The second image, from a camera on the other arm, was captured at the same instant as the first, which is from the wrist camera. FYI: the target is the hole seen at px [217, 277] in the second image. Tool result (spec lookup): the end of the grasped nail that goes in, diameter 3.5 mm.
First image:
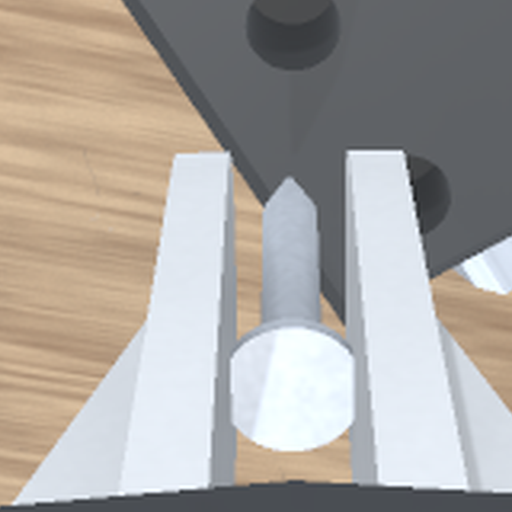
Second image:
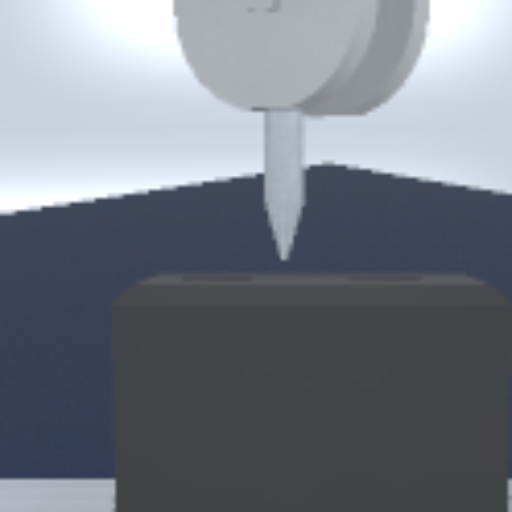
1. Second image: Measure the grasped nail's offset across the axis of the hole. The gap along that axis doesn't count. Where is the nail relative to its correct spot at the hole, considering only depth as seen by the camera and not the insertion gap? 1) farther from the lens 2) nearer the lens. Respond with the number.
1
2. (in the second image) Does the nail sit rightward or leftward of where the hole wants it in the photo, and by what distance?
Rightward, 6.0 mm
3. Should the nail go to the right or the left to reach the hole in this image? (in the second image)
The left
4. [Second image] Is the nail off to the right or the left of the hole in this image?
The right
